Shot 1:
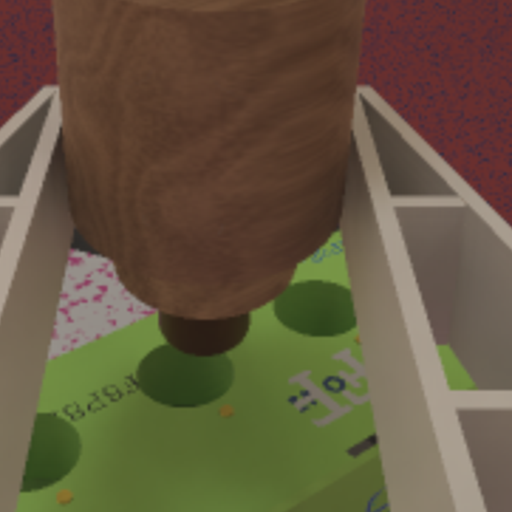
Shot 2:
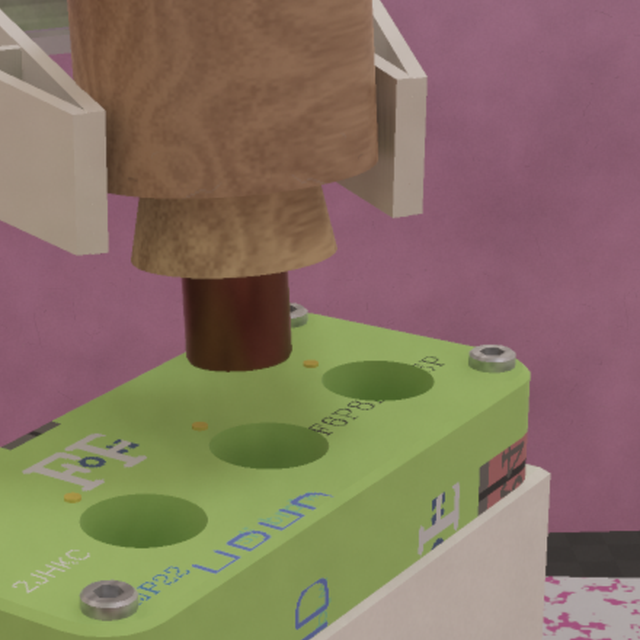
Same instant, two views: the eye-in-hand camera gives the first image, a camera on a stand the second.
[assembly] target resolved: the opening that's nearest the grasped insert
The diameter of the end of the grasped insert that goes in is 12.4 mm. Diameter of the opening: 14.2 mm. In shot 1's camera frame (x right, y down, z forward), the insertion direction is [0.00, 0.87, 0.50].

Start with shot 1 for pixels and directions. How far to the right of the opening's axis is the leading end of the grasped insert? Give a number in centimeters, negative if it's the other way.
0.27

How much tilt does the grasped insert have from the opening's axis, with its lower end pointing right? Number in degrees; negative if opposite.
-0.9

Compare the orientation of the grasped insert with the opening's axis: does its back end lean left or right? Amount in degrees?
0.9° right

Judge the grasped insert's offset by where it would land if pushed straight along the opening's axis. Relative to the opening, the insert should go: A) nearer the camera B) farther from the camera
B

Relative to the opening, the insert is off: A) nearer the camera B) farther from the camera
A

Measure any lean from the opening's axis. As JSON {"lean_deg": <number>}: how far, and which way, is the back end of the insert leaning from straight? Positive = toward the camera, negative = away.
{"lean_deg": 5.5}

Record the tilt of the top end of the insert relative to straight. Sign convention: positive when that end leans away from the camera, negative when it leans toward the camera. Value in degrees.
-5.5°
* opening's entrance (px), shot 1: [185, 372]
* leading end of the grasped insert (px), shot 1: [204, 324]
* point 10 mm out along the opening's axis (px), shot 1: [184, 317]
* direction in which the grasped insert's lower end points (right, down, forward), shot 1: [-0.02, 0.82, 0.58]
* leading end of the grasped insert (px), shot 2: [239, 357]
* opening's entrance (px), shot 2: [268, 445]
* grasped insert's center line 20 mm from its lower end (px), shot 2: [229, 191]
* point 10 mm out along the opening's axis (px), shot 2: [268, 366]
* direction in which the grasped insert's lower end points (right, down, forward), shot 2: [0.09, 0.96, 0.27]
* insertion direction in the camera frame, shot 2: [0.05, 0.93, 0.36]
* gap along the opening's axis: 1.07 cm
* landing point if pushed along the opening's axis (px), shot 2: [239, 441]
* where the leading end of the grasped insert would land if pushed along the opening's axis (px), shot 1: [204, 384]
